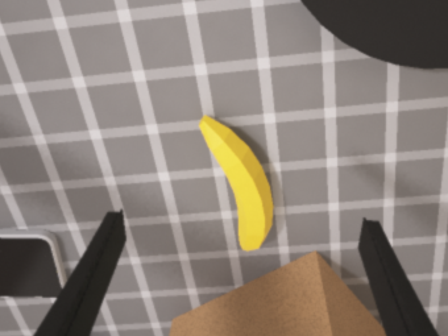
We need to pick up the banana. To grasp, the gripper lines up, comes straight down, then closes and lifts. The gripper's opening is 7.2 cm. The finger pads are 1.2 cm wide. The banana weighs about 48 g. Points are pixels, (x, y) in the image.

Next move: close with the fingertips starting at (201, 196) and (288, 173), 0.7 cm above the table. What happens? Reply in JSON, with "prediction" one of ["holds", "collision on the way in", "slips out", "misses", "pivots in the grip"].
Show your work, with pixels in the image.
Way in: clear.
The fingers overlap it by 1.7 cm from their tips.
Width at the pads: 2.8 cm
Once gripped, the pads press on it about 5° from head-on.
Weight: about 48 g
Center of mass: (245, 190), 0.5 cm horizontally from the middle of where it's gripped
The pads can hold that.
Answer: {"prediction": "holds"}
